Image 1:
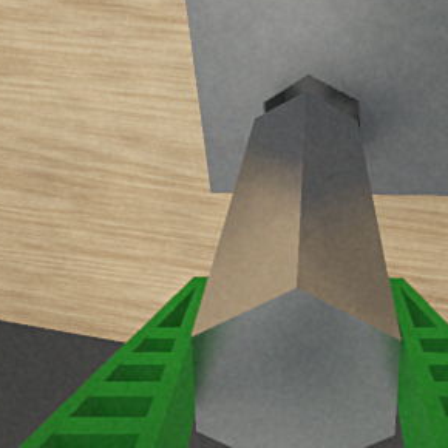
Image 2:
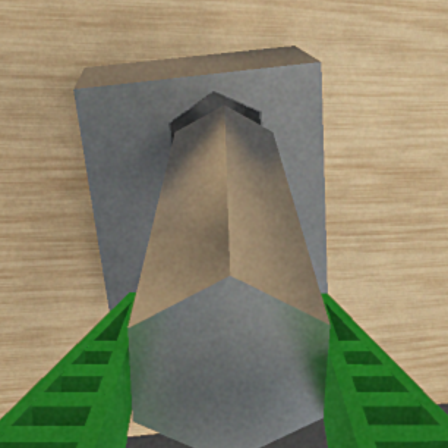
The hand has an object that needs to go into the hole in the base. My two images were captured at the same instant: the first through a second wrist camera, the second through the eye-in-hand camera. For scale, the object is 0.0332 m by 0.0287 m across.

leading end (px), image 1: [305, 146]
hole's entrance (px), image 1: [312, 128]
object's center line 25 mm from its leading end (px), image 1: [303, 191]
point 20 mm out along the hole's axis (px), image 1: [302, 156]
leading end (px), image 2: [224, 158]
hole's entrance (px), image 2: [217, 142]
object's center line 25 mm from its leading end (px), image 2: [225, 198]
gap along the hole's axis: 14 mm
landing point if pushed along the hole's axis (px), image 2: [217, 142]
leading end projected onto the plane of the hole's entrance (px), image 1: [312, 128]
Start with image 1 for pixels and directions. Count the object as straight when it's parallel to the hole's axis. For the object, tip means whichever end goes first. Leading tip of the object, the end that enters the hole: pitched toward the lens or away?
Away
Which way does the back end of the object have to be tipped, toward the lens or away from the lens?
Away from the lens
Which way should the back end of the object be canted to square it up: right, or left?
It should be canted left.
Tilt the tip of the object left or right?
Right
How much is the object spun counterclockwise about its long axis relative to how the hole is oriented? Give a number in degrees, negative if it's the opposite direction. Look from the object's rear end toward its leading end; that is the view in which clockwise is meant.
-5
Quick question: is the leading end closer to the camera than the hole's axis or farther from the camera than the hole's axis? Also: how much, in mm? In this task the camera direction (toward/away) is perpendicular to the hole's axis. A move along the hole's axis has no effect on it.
0 mm
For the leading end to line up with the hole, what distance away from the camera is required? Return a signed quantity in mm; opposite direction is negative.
0
